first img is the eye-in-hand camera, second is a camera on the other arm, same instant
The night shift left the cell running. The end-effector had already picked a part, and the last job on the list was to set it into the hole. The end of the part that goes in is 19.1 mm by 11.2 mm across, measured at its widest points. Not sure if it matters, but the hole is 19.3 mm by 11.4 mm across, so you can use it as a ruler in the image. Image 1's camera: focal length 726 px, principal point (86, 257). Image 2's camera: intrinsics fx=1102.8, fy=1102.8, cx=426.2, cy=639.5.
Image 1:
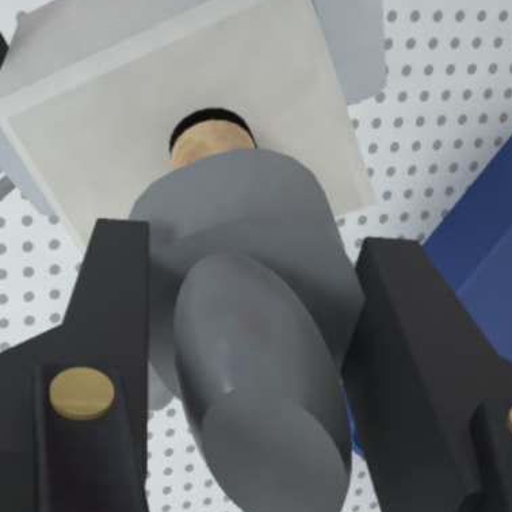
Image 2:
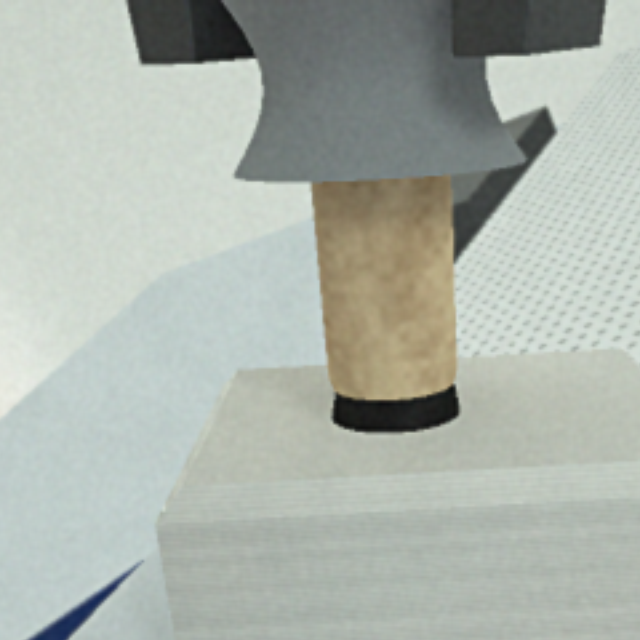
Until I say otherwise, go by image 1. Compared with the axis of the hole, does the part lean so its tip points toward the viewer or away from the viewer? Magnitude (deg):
away, 0.1 degrees
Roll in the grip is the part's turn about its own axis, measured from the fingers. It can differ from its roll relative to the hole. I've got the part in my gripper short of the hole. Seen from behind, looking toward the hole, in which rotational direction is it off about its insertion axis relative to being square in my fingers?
Counter-clockwise
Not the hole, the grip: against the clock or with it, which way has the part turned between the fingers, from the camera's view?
against
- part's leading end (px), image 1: (222, 177)
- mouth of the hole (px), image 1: (220, 168)
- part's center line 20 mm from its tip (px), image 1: (239, 267)
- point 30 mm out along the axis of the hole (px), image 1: (246, 309)
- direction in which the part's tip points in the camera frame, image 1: [0.05, -0.60, 0.79]
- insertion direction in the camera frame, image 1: [0.05, -0.61, 0.79]
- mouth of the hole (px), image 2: (395, 401)
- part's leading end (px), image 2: (393, 371)
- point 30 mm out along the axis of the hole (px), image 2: (372, 24)
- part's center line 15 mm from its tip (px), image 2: (382, 192)
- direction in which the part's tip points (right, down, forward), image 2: [0.05, 0.88, 0.47]
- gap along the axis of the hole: 2.7 mm
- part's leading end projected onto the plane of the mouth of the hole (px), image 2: (395, 401)
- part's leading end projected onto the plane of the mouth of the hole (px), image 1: (221, 167)
